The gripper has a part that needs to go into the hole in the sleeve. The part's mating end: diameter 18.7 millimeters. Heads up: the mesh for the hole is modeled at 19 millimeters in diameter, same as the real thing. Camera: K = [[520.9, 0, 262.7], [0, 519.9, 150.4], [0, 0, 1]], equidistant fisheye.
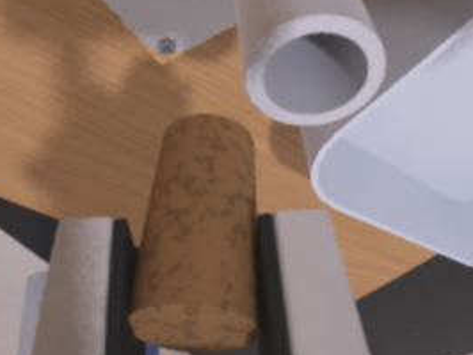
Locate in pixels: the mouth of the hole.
(316, 76)
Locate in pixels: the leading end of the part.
(208, 146)
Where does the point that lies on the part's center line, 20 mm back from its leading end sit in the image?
(200, 237)
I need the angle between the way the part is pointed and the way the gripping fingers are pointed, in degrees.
6
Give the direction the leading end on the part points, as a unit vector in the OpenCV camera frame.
[0.00, -0.75, 0.66]
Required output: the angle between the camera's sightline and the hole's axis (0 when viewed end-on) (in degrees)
42
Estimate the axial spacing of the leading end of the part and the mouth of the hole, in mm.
3.1
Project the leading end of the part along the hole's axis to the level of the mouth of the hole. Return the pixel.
(207, 134)
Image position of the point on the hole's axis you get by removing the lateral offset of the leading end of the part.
(319, 87)
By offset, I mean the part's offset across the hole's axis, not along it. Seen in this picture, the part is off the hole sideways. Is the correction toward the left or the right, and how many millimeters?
Toward the right, 21.1 mm
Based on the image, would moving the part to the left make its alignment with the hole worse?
Yes
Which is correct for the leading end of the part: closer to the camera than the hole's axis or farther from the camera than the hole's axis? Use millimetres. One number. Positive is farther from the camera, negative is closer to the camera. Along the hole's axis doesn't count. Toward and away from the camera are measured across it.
10.9
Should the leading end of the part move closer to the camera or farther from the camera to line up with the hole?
closer
